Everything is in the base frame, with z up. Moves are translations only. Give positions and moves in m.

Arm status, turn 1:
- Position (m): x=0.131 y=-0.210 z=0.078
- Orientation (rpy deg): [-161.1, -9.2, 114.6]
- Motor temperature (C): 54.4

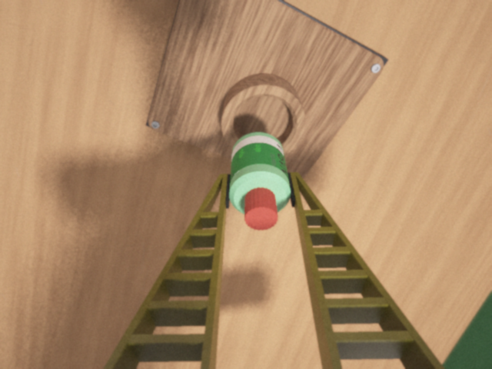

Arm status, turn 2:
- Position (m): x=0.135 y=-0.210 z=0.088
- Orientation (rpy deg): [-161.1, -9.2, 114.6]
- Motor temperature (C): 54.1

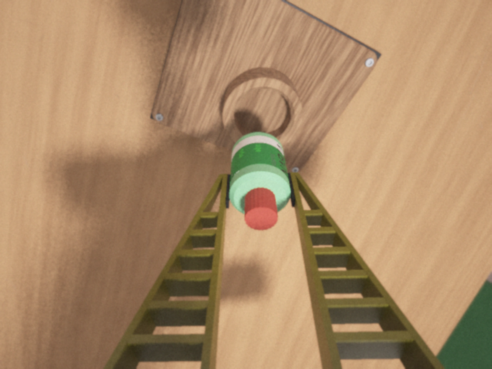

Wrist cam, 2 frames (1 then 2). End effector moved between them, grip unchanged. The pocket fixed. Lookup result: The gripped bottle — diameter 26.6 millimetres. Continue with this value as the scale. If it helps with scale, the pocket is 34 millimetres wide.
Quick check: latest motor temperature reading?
54.1 C
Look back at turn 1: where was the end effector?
x=0.131 y=-0.210 z=0.078
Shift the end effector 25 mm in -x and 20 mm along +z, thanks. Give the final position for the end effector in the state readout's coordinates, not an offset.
x=0.110 y=-0.210 z=0.108
